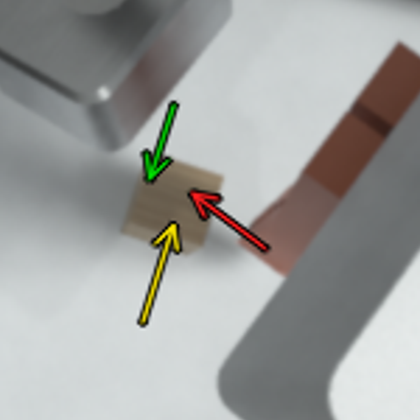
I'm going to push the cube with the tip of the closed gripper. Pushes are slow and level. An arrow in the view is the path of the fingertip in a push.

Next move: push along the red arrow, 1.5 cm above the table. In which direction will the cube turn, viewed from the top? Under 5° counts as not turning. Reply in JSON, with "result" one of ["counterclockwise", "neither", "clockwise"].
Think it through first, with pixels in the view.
The push goes from (265, 248) to (193, 194).
In the view, it goes mostly left.
The center of mass is at (170, 205).
The push's line passes above the center of mass.
Pushing left, above the center of mass, turns it counterclockwise.
Answer: {"result": "counterclockwise"}
